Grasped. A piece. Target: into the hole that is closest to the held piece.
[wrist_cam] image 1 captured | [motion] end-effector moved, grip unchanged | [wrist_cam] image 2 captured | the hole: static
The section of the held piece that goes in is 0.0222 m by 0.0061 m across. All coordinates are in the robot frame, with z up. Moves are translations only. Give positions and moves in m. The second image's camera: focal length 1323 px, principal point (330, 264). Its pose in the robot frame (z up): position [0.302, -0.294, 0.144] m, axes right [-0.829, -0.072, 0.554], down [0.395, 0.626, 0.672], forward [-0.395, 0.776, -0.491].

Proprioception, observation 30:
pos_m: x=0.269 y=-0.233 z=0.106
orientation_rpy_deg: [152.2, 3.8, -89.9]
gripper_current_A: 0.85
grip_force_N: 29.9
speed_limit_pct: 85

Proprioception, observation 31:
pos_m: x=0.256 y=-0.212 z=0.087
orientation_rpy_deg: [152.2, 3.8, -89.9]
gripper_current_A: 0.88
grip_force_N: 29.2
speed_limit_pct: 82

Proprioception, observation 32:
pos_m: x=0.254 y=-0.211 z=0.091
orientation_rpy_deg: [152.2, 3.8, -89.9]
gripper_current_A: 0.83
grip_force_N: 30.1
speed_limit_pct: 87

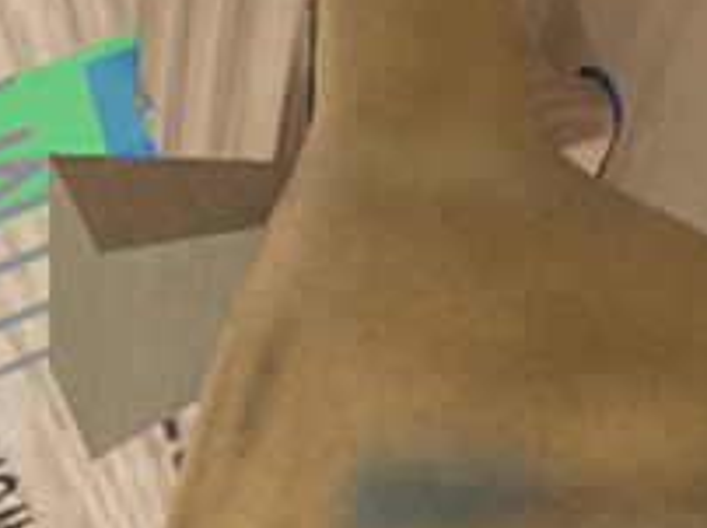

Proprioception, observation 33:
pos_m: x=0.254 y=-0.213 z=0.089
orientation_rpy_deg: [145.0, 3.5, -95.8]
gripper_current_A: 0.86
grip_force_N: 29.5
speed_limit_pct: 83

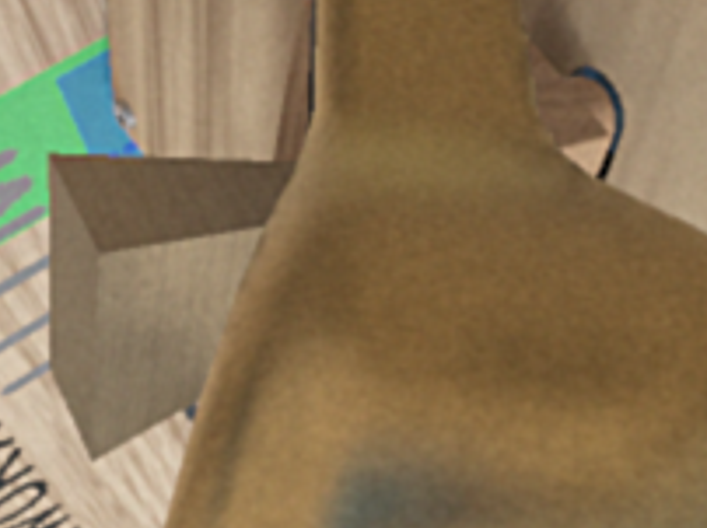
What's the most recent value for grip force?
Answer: 29.5 N
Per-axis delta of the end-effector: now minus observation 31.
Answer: x=-0.002 y=-0.001 z=0.002
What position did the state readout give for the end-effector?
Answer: x=0.254 y=-0.213 z=0.089
